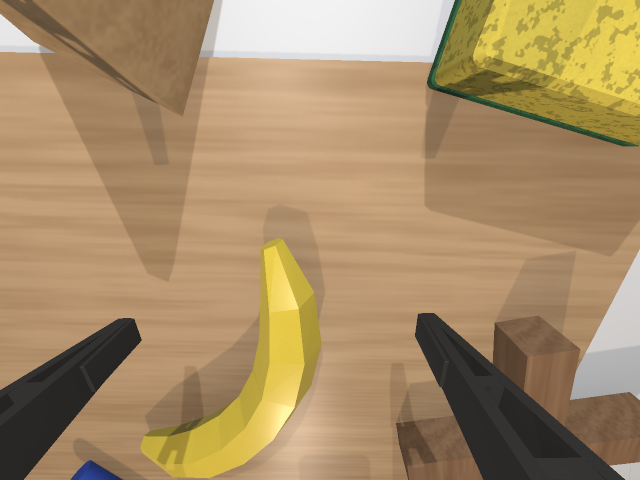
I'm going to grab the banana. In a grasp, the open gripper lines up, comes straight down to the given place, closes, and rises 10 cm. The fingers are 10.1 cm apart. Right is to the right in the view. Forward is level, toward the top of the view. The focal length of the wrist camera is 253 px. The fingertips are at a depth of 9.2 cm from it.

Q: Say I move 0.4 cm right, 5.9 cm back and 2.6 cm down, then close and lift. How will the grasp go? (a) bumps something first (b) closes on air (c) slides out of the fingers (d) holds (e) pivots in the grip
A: d

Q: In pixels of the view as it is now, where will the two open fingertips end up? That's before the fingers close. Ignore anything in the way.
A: (205, 384) and (391, 381)

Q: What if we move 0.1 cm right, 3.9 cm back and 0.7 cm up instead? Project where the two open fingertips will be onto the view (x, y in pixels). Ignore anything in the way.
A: (155, 418) and (411, 415)

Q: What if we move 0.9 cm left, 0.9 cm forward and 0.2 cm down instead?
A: (109, 306) and (391, 301)
